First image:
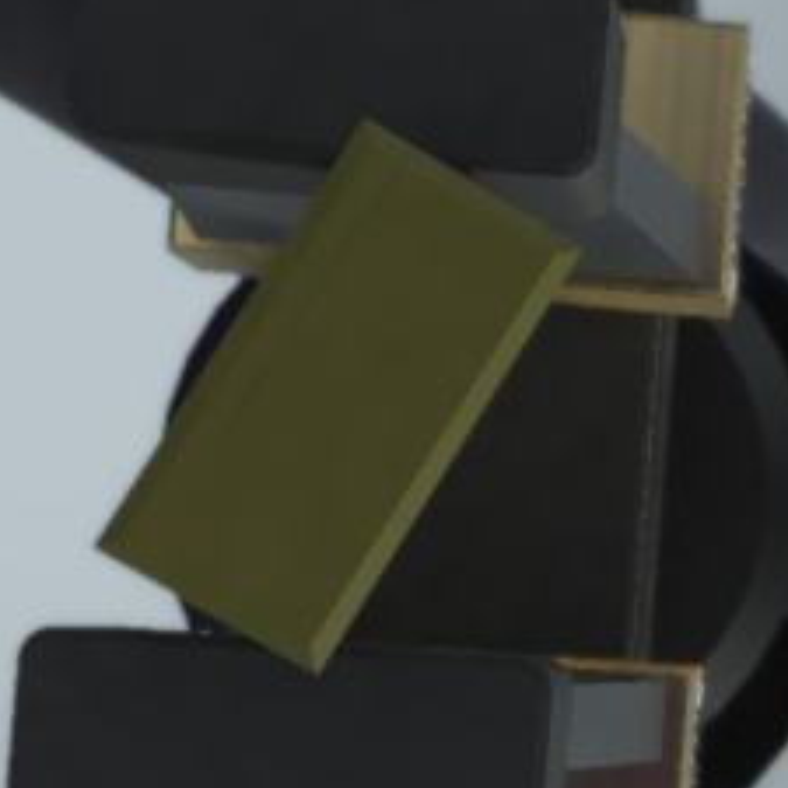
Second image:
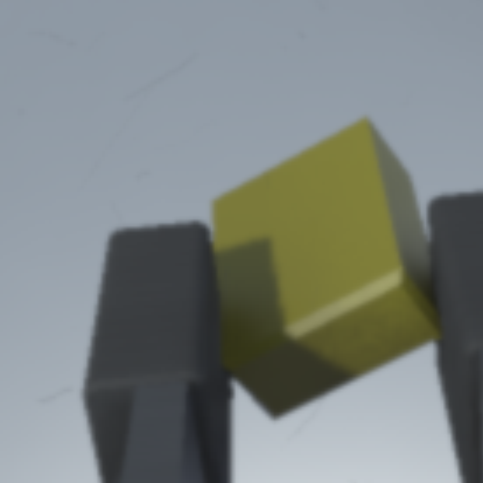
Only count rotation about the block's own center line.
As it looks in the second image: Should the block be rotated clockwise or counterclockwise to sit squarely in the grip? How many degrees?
26° clockwise
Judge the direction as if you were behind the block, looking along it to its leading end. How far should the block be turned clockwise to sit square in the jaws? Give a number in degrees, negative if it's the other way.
+26
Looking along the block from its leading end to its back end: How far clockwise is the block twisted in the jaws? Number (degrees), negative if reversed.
+26
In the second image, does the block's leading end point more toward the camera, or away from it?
away
